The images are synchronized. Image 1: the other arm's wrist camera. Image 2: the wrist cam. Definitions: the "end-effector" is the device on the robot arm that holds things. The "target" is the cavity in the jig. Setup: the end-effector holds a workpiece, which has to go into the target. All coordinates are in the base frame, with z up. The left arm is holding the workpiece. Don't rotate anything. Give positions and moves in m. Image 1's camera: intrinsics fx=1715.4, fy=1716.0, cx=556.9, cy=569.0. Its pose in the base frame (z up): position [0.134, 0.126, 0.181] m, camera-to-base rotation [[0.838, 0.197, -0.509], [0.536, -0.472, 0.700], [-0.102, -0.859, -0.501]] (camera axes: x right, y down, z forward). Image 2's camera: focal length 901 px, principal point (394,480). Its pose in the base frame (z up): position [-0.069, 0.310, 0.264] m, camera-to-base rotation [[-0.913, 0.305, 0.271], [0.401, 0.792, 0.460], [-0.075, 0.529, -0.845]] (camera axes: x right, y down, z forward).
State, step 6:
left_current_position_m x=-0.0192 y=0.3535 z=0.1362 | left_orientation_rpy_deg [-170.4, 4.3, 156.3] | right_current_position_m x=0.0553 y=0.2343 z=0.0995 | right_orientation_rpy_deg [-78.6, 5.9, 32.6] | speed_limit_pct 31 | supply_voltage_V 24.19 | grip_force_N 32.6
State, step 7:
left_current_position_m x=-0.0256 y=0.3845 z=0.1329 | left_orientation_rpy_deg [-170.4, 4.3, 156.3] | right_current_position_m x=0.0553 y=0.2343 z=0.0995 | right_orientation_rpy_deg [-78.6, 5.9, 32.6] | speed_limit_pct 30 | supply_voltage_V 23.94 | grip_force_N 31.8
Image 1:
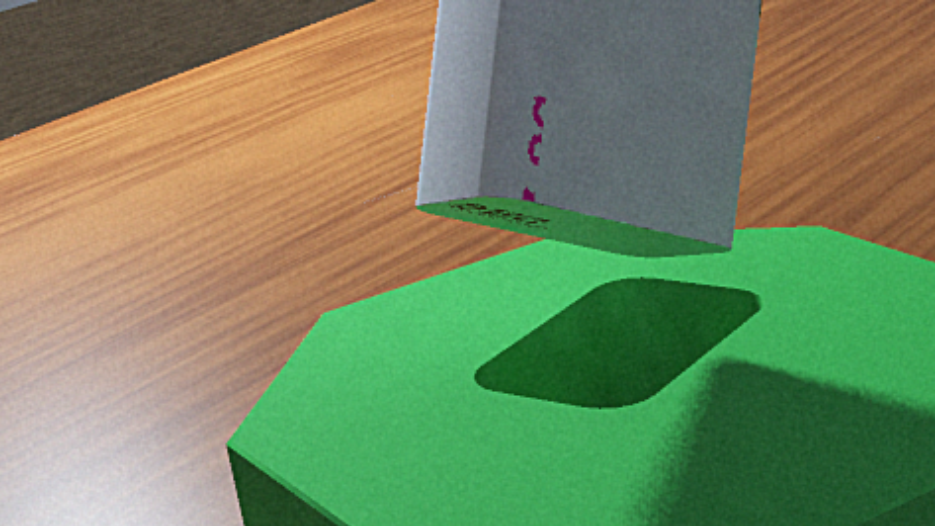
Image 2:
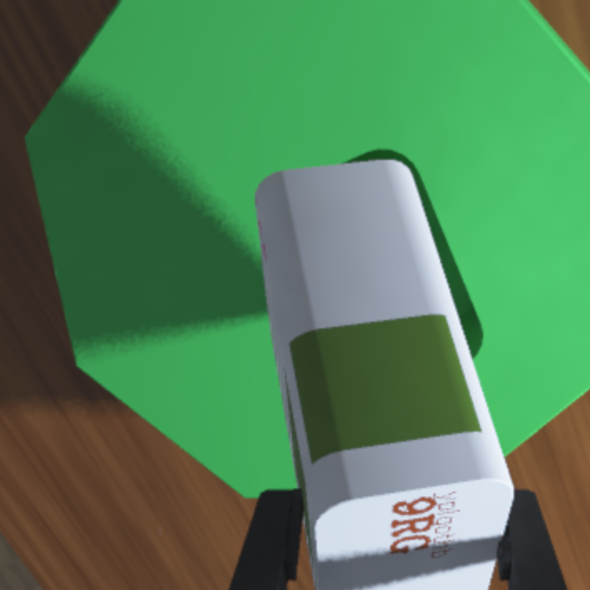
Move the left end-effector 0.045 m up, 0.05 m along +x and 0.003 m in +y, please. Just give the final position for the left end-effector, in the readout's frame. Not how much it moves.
x=0.0244 y=0.3875 z=0.1779
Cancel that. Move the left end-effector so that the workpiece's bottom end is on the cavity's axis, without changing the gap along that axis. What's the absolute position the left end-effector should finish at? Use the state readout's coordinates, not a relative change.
x=-0.0270 y=0.3983 z=0.1329
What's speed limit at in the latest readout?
30%
